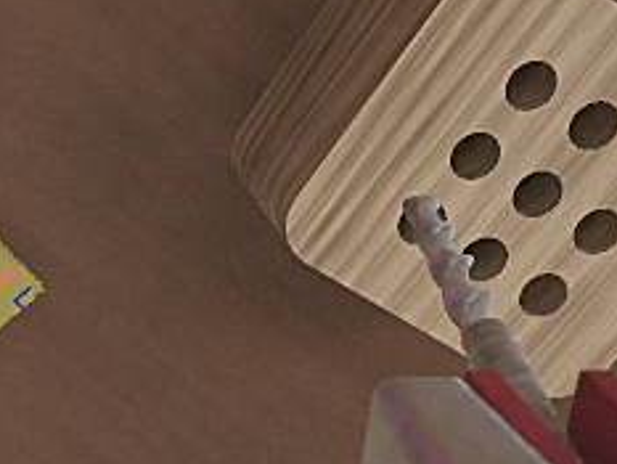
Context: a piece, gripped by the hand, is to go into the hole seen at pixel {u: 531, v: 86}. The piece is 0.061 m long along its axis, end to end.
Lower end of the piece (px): (421, 203)
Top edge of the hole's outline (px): (537, 60)
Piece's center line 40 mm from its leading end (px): (503, 373)
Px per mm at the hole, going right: 10.5
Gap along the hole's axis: 14.8 mm
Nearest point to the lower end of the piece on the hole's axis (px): (597, 125)
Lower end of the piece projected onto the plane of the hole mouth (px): (373, 157)

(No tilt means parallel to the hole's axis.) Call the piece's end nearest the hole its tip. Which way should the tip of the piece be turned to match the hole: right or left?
Left

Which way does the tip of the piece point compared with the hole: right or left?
Right

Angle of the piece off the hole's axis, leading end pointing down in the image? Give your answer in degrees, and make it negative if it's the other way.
1

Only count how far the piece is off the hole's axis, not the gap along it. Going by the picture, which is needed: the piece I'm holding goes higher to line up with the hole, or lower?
higher

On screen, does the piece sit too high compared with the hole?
No
